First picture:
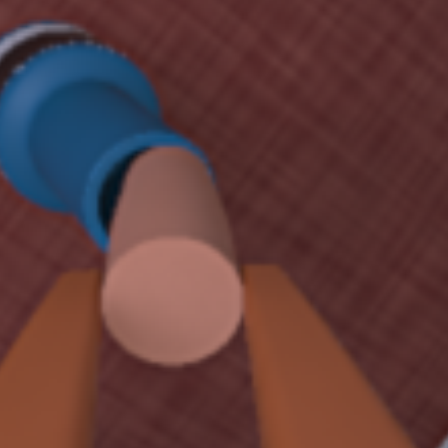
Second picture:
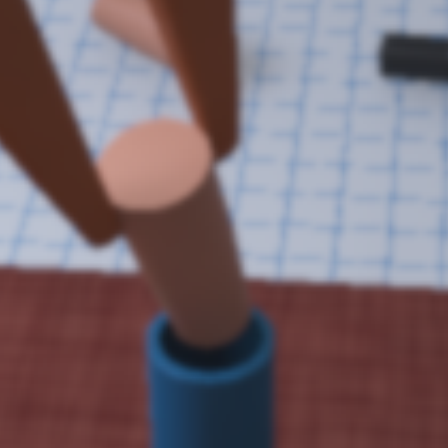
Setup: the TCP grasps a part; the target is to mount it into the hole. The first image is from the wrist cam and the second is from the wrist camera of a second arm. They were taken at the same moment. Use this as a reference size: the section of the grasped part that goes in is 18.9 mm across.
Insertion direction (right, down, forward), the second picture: [0.03, 0.79, 0.61]
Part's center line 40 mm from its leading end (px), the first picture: (172, 287)
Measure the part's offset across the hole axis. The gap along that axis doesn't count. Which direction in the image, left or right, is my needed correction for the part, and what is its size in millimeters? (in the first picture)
Left, 2.3 mm
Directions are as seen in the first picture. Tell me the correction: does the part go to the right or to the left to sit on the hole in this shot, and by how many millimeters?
To the left, 2.3 millimeters
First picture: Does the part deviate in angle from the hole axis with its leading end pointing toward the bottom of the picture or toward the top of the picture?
Up
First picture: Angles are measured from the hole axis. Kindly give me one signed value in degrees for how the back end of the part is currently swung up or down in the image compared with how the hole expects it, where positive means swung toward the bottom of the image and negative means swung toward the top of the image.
+4°
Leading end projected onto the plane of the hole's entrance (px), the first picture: (164, 183)
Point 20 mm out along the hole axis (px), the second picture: (208, 253)
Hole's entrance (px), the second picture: (211, 336)
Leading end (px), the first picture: (168, 187)
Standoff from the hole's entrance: 2.4 mm
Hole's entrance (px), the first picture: (152, 201)
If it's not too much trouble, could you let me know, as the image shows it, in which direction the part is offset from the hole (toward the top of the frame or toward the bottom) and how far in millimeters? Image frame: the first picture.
Toward the top of the frame, 3.0 mm
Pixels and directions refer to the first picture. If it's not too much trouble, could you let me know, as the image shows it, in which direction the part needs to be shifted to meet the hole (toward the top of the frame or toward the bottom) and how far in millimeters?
Toward the bottom of the frame, 3.0 mm
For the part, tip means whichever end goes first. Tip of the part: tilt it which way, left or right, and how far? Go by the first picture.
17° to the left
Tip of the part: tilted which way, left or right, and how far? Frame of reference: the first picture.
17° to the right
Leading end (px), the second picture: (212, 313)
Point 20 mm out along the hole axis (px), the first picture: (189, 236)
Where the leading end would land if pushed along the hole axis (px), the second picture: (212, 323)
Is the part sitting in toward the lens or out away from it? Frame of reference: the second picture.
out
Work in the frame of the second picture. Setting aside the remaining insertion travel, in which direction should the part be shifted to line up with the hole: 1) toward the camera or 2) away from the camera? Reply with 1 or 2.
1
